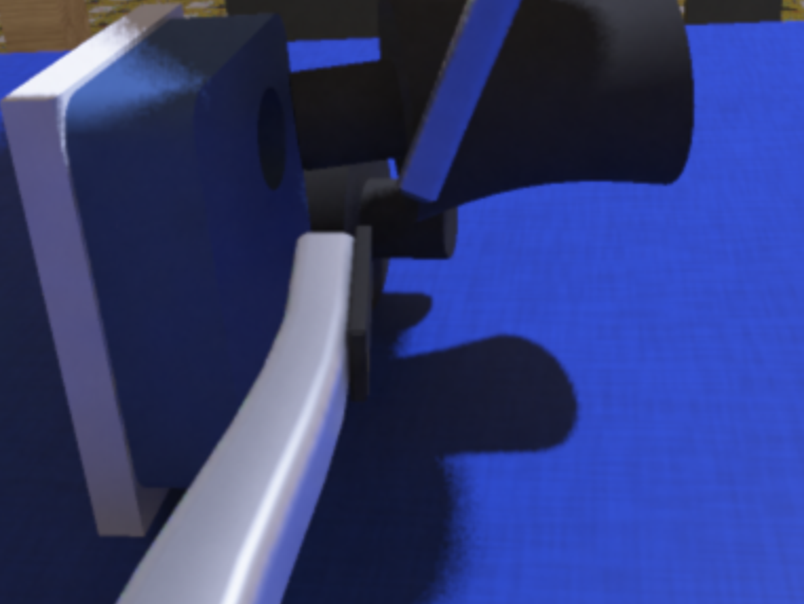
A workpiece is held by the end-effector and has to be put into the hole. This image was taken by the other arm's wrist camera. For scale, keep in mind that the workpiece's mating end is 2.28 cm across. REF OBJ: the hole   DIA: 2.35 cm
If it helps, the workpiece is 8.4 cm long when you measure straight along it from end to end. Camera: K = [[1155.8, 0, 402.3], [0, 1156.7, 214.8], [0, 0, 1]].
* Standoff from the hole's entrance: 5.3 mm
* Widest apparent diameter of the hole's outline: 103 px
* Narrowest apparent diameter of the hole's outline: 29 px
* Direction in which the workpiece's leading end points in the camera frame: [-0.98, 0.15, -0.10]
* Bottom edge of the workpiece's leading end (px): [302, 169]
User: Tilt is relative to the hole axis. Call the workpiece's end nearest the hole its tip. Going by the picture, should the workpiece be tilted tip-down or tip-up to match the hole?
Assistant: tip-up
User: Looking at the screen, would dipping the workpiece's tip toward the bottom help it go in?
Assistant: No
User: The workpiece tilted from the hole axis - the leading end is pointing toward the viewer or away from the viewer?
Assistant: Toward
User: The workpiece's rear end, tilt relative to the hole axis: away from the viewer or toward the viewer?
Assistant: Away
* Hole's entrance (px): [272, 139]
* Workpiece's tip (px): [295, 121]
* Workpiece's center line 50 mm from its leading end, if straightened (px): [516, 115]
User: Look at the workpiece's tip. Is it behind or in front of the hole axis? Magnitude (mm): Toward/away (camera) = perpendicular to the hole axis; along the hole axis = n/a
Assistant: Behind, 0.9 mm
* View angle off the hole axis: 74°
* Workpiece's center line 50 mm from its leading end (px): [510, 92]
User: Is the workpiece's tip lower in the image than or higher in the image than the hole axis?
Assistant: Higher
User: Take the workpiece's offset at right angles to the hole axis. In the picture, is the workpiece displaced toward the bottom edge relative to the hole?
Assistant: No
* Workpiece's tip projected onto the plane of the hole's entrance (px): [273, 122]
